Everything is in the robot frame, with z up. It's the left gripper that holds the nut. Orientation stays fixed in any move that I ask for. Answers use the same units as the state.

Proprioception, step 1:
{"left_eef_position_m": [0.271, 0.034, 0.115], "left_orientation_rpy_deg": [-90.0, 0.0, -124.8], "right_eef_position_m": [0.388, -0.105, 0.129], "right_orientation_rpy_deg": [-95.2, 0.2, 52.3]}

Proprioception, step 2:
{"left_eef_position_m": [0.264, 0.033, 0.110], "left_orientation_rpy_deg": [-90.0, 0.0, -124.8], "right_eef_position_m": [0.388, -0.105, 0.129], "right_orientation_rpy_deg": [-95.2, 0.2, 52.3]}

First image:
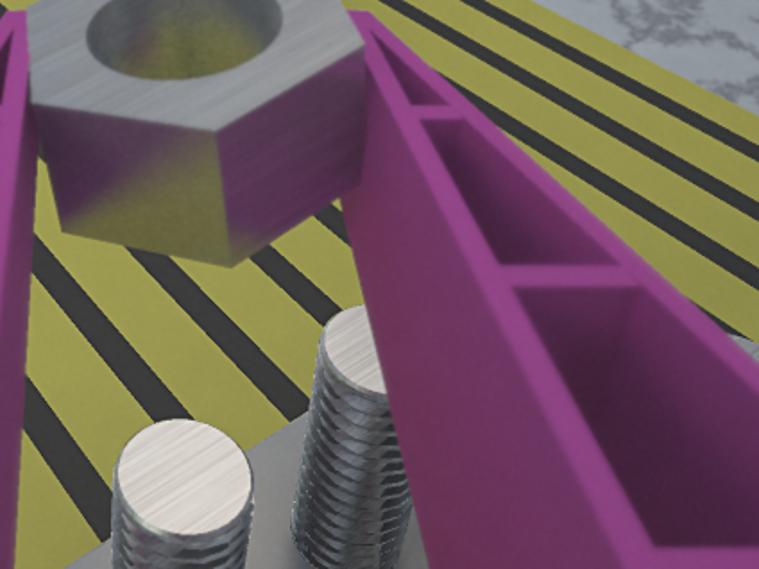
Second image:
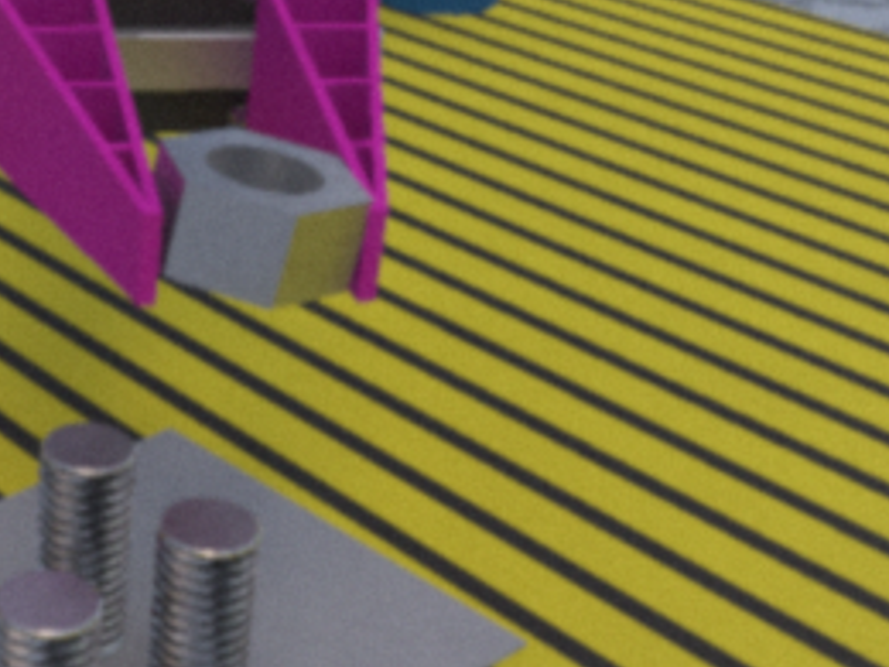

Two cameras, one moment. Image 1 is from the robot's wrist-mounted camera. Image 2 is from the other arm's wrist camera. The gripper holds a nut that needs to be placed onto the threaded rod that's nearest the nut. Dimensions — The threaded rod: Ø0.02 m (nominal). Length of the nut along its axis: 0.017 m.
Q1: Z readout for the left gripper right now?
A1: 0.110
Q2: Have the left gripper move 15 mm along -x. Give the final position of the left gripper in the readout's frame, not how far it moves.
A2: [0.249, 0.033, 0.110]
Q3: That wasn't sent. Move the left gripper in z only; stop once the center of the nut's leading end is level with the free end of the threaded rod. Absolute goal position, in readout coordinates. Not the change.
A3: [0.264, 0.033, 0.055]
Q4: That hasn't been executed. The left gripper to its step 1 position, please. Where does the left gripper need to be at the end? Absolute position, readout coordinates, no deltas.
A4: [0.271, 0.034, 0.115]
